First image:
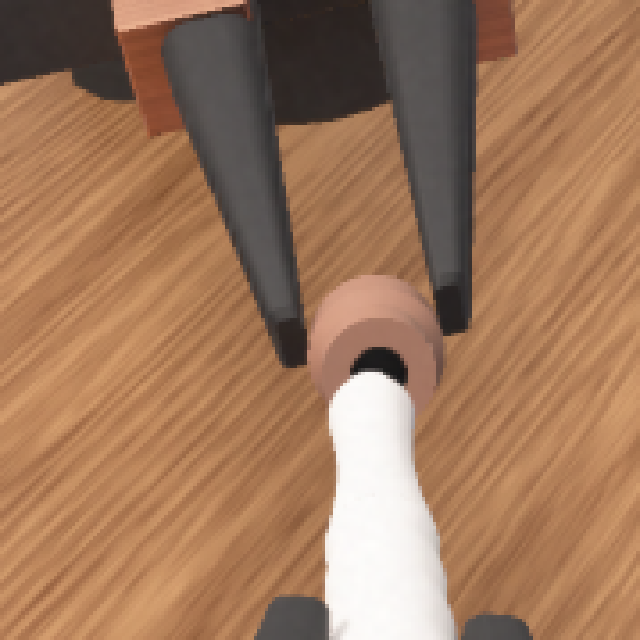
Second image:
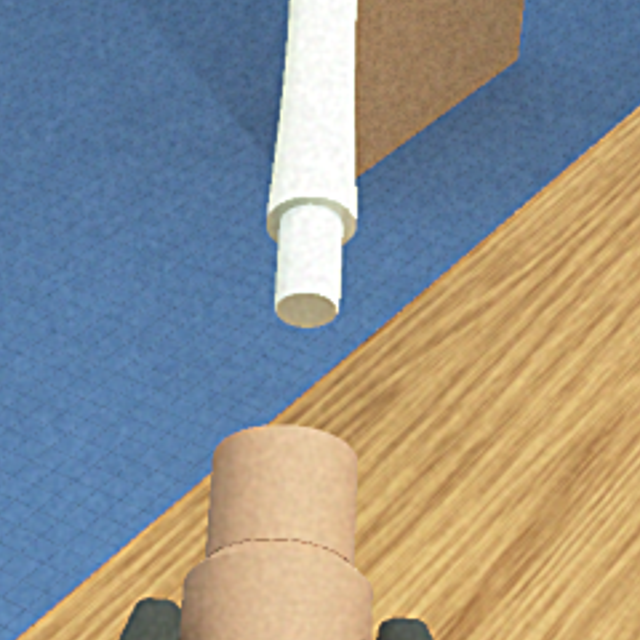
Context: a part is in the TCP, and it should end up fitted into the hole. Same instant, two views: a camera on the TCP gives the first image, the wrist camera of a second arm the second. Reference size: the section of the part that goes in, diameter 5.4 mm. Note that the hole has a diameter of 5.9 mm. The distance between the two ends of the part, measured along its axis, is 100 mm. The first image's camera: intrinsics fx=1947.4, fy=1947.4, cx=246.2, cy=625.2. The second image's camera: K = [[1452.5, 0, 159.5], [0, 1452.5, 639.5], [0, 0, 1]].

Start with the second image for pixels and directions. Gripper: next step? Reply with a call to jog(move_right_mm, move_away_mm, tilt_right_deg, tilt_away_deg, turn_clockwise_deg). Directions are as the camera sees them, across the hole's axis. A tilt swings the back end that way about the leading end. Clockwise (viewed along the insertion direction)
jog(-1.1, 0.3, 0, 0, 0)
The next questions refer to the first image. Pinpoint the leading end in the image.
[370, 400]
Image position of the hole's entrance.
[378, 375]
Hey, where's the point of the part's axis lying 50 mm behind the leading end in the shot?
[381, 532]
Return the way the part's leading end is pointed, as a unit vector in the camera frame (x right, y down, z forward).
[0.05, -0.30, 0.95]
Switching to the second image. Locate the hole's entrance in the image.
[284, 461]
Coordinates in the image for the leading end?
[306, 310]
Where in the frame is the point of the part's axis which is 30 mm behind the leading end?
[321, 34]
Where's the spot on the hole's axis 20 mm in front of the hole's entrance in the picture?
[296, 256]
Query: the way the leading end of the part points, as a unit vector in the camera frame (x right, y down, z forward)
[-0.08, 0.93, -0.37]
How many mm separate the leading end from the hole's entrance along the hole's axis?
14.3 mm
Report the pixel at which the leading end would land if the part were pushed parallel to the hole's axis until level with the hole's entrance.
[298, 460]
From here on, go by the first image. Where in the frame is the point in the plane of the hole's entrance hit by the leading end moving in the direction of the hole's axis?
[367, 373]
